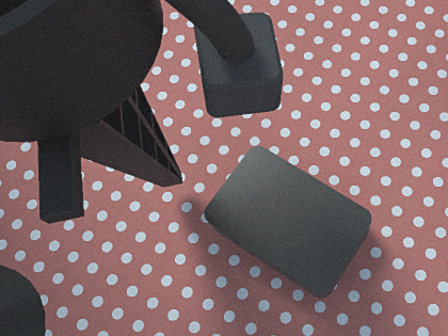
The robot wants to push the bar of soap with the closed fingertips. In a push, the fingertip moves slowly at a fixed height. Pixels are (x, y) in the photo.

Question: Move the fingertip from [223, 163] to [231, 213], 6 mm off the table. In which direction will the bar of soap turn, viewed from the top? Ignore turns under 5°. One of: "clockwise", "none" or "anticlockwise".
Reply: anticlockwise
